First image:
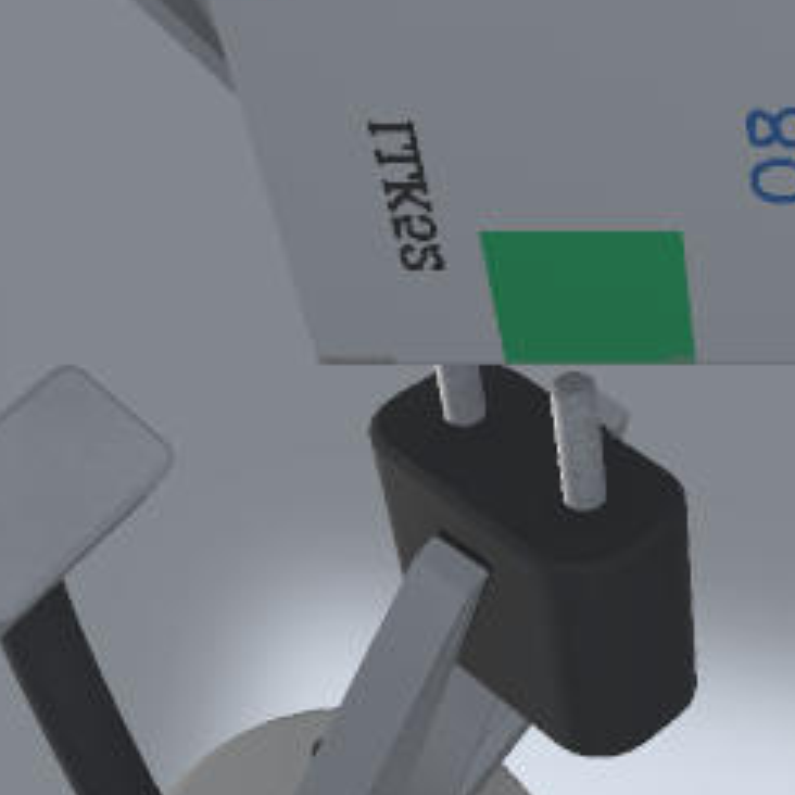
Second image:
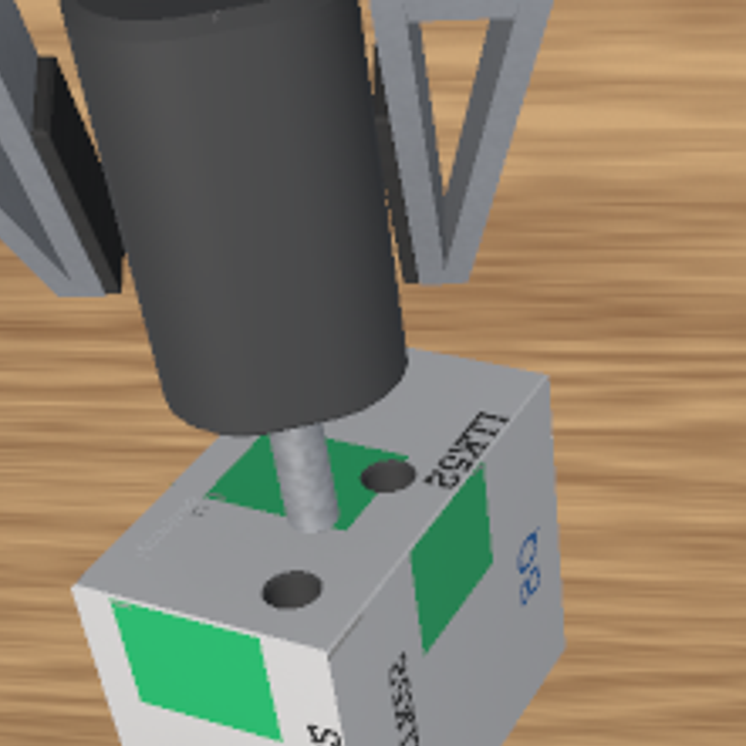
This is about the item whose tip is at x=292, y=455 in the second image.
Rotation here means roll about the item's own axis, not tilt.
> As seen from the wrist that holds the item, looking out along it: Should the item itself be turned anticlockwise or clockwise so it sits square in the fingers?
Clockwise
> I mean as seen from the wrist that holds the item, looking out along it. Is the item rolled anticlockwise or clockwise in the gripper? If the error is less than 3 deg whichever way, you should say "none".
Anticlockwise
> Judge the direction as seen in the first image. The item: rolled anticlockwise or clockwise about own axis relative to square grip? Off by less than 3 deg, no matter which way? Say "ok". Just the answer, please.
Clockwise
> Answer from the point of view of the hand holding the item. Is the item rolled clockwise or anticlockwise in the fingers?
Anticlockwise
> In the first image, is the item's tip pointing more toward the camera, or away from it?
Toward
